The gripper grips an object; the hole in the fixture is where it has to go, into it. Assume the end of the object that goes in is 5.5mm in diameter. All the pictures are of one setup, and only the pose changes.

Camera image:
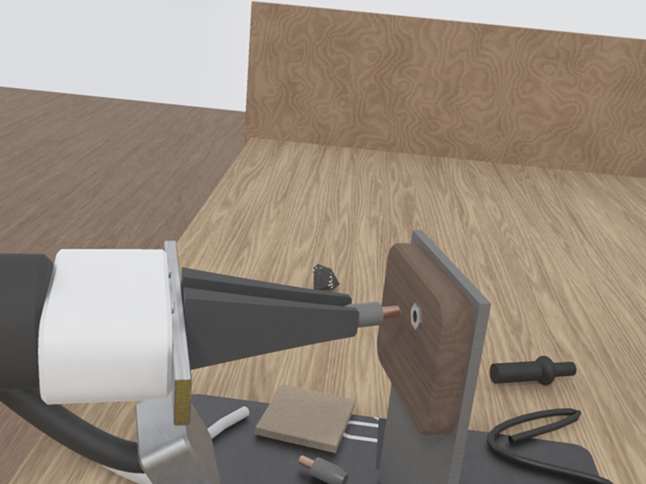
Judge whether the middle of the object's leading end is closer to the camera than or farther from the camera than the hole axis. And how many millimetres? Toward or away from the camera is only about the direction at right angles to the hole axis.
Farther, 1.6 mm
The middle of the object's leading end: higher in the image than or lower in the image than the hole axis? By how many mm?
Higher, 2.5 mm
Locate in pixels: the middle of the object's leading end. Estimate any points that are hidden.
[399, 311]
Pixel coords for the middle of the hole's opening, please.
[415, 316]
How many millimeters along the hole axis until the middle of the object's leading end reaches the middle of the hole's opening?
7.2 mm

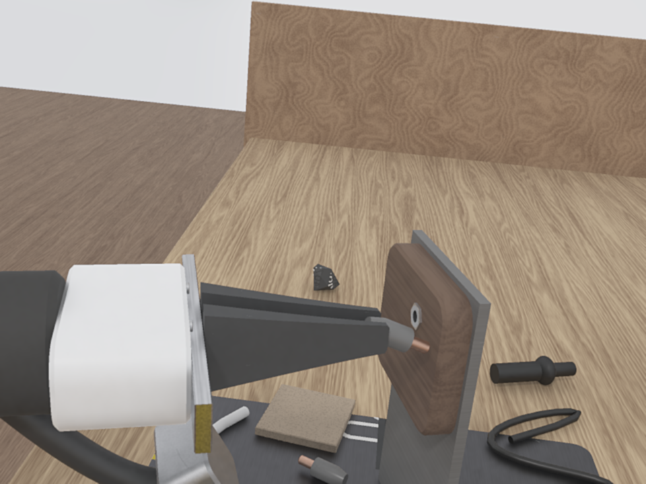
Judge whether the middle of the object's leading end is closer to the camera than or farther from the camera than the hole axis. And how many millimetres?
Closer, 20.1 mm
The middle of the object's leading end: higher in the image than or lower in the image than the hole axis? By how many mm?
Lower, 14.4 mm
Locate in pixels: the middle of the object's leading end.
[427, 348]
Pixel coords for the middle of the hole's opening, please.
[415, 316]
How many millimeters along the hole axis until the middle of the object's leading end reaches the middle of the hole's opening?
2.1 mm

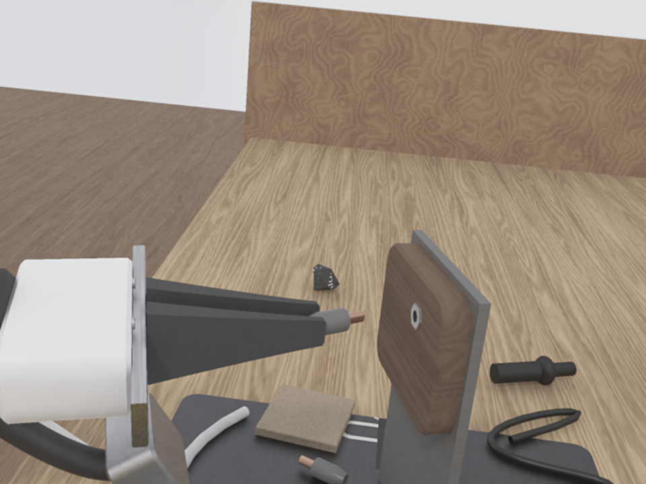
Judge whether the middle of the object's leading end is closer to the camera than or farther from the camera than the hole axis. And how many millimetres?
Farther, 7.1 mm
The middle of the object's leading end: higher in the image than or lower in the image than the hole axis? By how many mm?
Higher, 0.6 mm
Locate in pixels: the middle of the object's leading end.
[362, 316]
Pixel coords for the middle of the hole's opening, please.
[415, 316]
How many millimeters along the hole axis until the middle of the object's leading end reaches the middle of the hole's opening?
23.5 mm

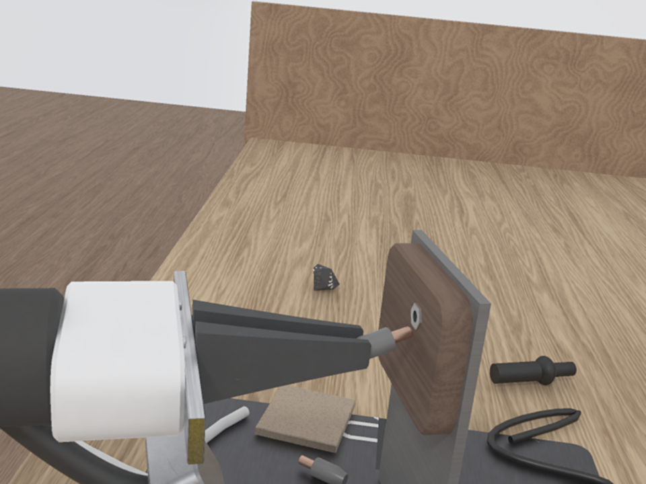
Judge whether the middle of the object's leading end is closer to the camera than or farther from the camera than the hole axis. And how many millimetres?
Closer, 2.3 mm
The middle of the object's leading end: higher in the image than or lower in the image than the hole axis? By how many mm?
Lower, 6.9 mm
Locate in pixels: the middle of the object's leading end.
[410, 331]
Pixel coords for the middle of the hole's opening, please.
[415, 316]
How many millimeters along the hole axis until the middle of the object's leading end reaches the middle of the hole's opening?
3.2 mm

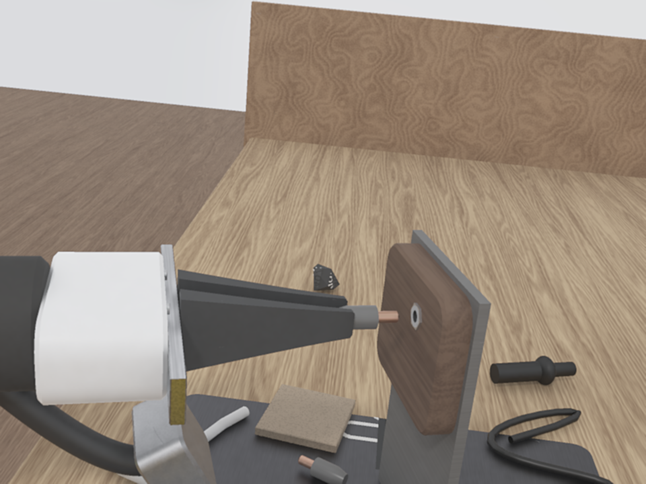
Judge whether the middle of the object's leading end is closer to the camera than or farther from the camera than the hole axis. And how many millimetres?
0.0 mm
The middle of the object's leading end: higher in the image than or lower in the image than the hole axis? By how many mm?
0.0 mm
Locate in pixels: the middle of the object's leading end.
[397, 316]
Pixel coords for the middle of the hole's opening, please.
[415, 316]
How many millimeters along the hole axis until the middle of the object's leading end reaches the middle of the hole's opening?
8.4 mm

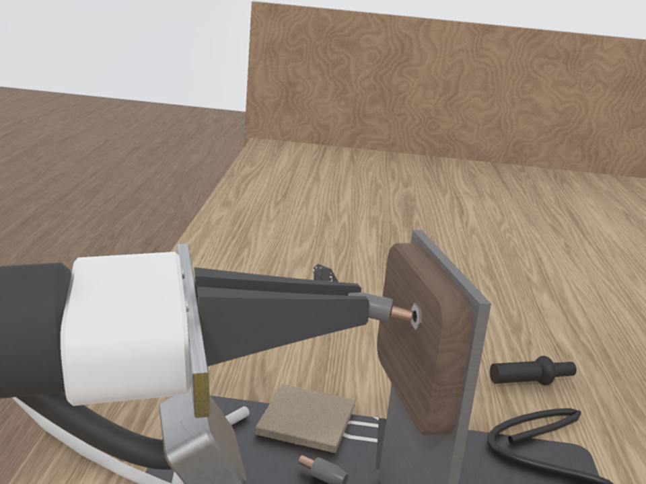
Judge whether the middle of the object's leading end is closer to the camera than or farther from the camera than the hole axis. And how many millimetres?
Closer, 0.1 mm
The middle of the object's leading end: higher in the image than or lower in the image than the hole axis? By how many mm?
Higher, 0.1 mm
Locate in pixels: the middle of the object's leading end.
[412, 316]
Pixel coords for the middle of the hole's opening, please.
[415, 316]
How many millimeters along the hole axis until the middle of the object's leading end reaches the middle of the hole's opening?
1.1 mm

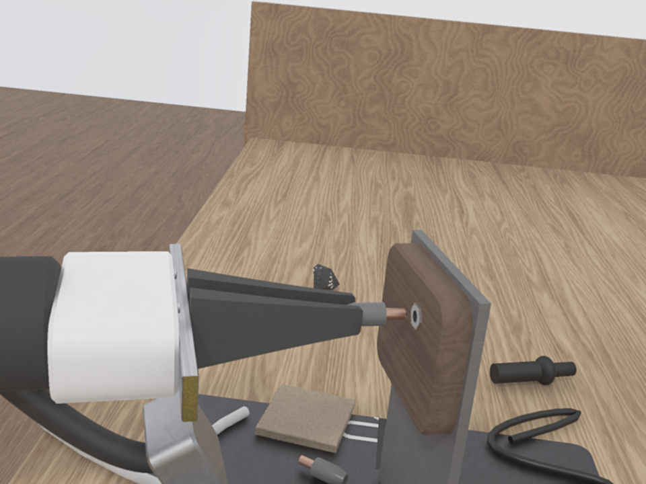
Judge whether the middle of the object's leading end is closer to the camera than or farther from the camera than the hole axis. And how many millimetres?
Farther, 2.0 mm
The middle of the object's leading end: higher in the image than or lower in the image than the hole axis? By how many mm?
Higher, 1.4 mm
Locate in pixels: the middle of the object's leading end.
[405, 313]
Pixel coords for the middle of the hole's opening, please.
[415, 316]
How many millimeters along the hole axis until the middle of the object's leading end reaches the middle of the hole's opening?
4.0 mm

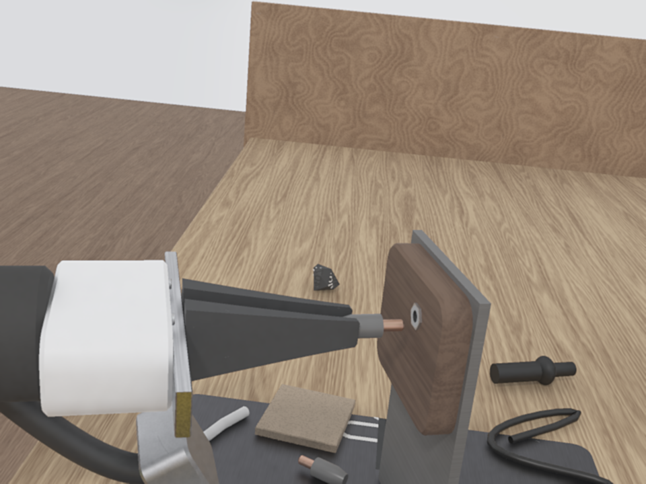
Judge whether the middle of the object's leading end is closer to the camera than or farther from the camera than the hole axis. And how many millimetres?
Closer, 1.2 mm
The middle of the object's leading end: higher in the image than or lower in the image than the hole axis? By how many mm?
Lower, 3.9 mm
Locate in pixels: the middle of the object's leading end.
[402, 325]
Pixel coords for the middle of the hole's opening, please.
[415, 316]
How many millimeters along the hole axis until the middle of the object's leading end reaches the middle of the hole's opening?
6.5 mm
